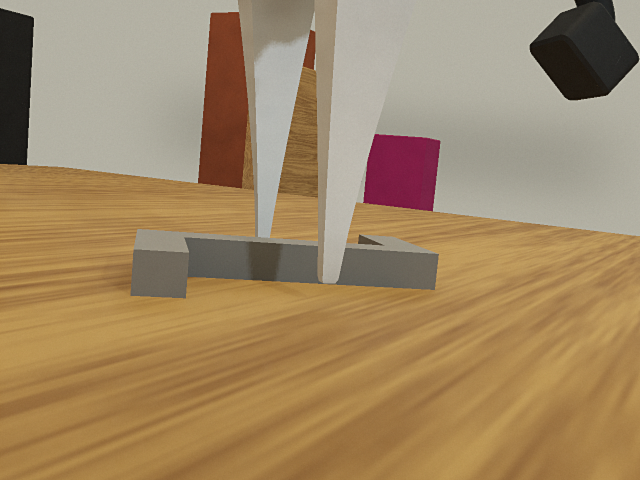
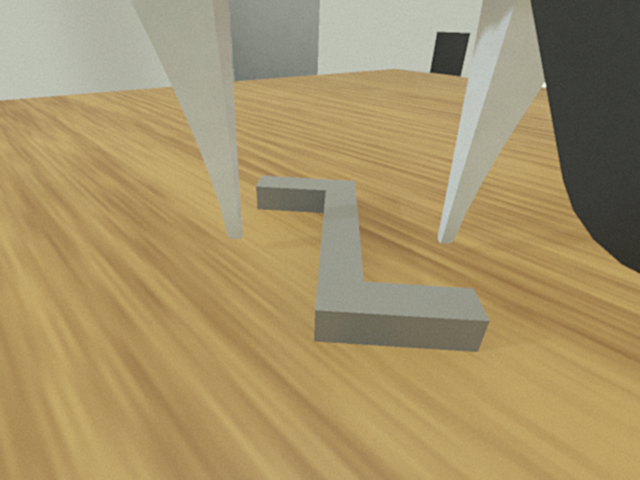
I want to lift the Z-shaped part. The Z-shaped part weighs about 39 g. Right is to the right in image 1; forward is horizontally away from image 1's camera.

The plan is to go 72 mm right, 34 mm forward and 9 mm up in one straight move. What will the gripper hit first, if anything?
Nothing
